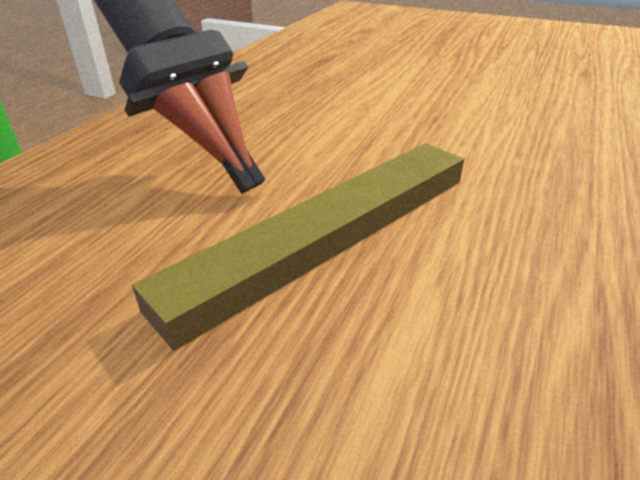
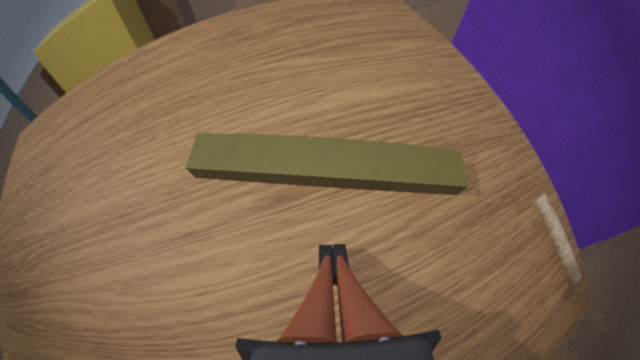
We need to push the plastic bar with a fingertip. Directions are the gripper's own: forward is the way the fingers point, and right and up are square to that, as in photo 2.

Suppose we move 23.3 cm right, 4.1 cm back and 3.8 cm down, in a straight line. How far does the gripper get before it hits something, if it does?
All the way
